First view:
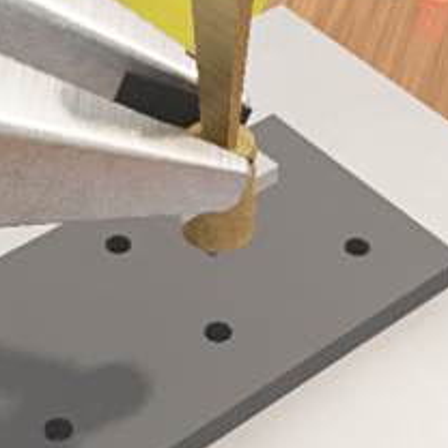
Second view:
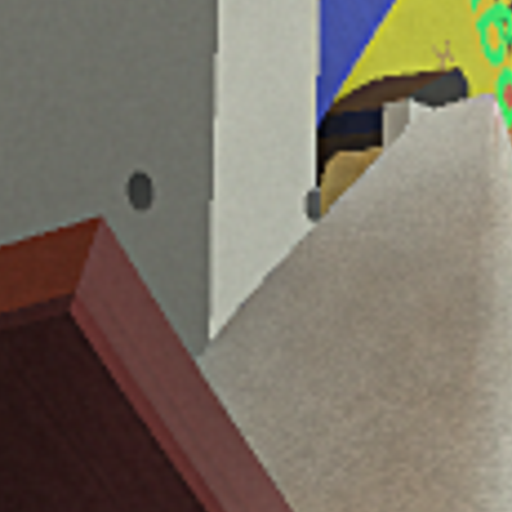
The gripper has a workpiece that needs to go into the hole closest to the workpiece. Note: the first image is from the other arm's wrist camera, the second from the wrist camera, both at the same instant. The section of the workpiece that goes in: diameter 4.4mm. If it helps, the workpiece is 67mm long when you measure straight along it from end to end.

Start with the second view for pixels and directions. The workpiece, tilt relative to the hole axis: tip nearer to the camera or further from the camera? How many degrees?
Can't tell exactly from this view: somewhere between 24° nearer and 6° further. A closer look or another angle would help.
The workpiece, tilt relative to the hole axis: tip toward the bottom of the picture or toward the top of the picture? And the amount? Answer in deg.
Can't tell exactly from this view: somewhere between 19° up and 11° down. A closer look or another angle would help.
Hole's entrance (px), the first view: [218, 332]
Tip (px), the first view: [217, 248]
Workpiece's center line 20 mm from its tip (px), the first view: [218, 155]
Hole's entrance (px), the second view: [140, 191]
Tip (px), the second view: [315, 206]
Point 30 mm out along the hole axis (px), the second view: [350, 171]
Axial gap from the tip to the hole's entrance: 24 mm
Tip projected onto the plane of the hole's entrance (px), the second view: [150, 219]
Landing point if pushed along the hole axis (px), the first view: [211, 347]
